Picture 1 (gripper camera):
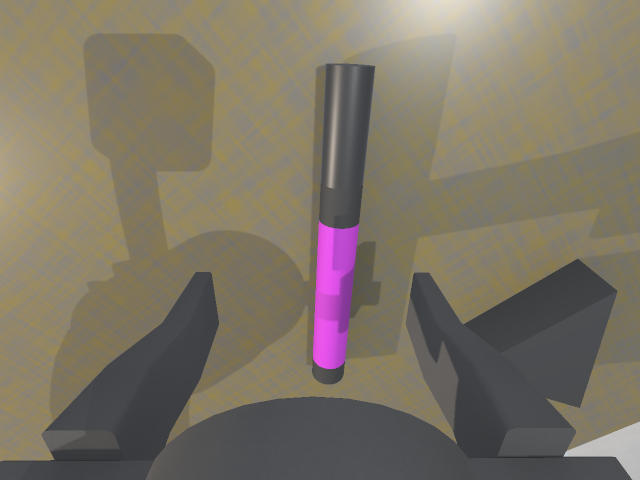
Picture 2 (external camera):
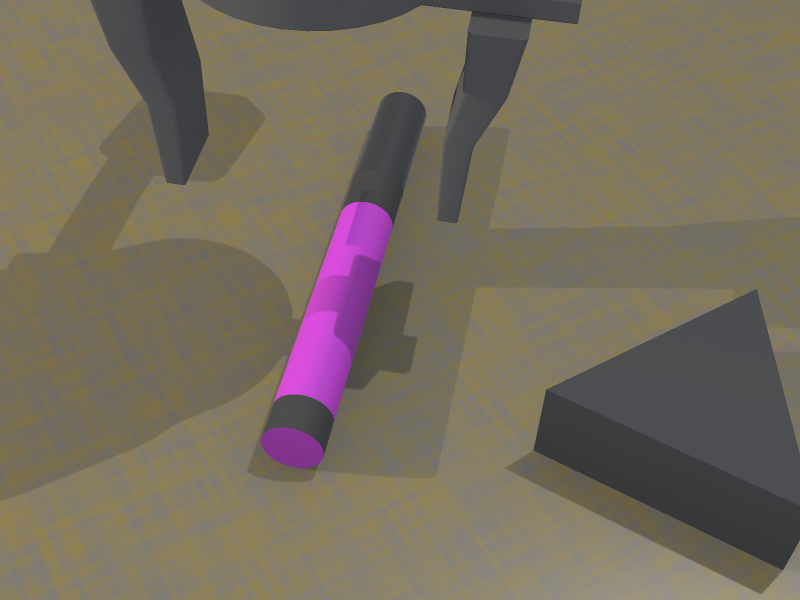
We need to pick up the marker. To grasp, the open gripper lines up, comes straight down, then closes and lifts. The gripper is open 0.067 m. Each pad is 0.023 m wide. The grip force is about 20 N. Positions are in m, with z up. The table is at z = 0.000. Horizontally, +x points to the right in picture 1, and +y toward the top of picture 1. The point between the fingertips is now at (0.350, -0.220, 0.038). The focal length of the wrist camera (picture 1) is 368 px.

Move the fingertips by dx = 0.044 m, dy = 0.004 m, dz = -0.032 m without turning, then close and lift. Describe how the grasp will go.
A finger hits the marker on the way in.
